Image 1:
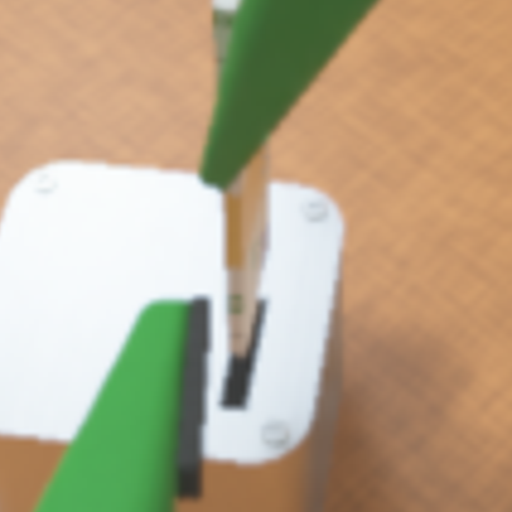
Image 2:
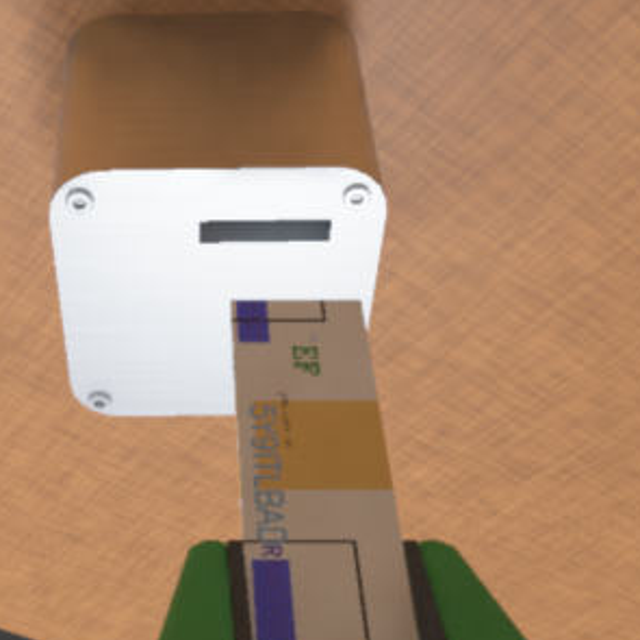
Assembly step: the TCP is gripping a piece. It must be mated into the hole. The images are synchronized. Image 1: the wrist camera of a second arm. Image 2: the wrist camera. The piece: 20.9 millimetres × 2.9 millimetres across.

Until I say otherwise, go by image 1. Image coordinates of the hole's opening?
(244, 351)

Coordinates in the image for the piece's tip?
(249, 298)

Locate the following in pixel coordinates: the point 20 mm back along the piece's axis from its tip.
(247, 221)

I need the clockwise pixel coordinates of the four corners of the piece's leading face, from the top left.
(252, 245), (269, 247), (245, 355), (226, 352)

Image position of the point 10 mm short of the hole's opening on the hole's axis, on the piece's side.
(240, 318)

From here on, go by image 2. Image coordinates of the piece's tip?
(294, 305)

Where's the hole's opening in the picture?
(264, 231)

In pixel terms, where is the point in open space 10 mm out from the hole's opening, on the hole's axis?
(267, 270)

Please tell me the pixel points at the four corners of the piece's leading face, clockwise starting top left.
(230, 298), (361, 298), (358, 312), (229, 312)

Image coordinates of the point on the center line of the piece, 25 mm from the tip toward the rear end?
(307, 419)

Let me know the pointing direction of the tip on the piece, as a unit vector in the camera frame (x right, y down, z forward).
[0.00, -0.75, 0.66]

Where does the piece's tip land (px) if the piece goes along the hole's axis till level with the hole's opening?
(286, 218)

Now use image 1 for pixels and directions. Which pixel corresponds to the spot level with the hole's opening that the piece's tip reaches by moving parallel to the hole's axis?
(255, 371)

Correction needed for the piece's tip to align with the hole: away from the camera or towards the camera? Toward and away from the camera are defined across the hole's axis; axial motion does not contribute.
Away

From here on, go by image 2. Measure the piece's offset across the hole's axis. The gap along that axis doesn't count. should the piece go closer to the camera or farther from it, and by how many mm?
farther from the camera, 2.2 mm
